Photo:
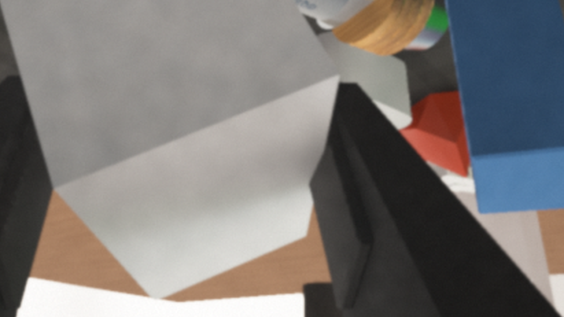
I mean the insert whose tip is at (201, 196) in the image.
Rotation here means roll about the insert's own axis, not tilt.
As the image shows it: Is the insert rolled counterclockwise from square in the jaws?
yes
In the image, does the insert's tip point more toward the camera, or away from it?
away
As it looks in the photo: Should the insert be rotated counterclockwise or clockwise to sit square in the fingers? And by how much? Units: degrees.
clockwise, 21.6 degrees
